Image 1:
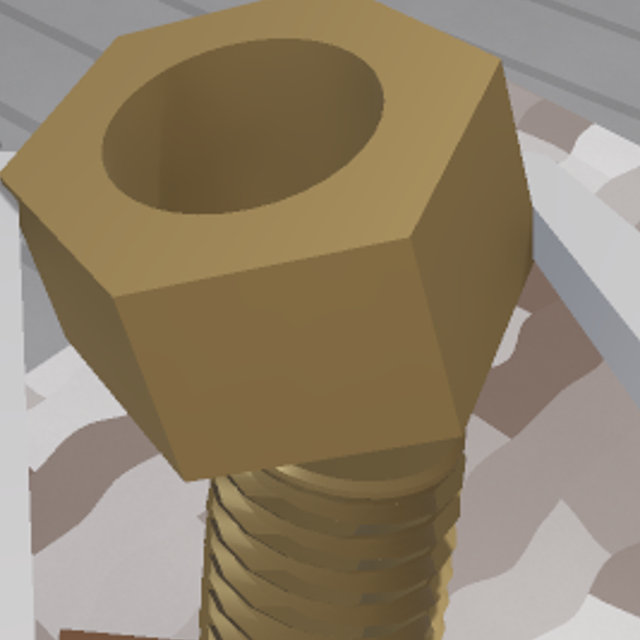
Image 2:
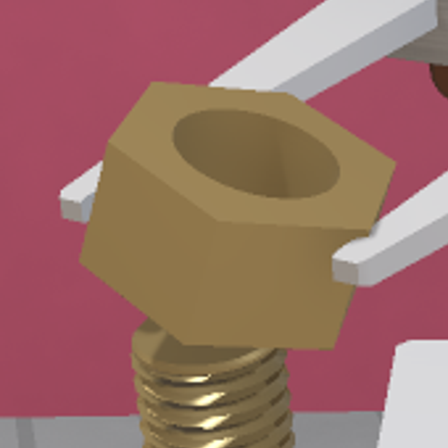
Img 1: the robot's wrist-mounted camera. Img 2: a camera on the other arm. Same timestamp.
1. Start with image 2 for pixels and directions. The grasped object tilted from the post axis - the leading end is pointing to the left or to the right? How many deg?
Left, 19 degrees
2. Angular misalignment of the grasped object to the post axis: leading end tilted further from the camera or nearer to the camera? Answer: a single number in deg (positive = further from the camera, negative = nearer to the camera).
8
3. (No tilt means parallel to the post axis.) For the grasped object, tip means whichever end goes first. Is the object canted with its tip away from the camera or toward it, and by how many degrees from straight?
Tip away from the camera, 8°
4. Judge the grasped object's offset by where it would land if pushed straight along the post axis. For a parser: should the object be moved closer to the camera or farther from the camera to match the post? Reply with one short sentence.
It should be moved farther from the camera.
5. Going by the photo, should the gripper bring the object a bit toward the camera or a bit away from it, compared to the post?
A bit away from the camera, 3.6 mm.
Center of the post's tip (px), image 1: [339, 400]
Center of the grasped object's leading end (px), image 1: [294, 296]
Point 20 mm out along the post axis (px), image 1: [357, 214]
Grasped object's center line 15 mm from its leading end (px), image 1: [253, 168]
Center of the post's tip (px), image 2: [206, 330]
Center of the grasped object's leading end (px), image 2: [223, 270]
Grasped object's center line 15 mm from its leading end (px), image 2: [247, 184]
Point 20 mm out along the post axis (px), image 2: [192, 209]
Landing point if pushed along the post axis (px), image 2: [231, 338]
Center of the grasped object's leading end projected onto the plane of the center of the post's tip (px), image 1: [285, 397]
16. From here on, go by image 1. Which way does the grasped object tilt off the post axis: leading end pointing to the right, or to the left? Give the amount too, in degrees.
Right, 17 degrees
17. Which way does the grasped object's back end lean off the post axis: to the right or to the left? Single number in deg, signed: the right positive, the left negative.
-17
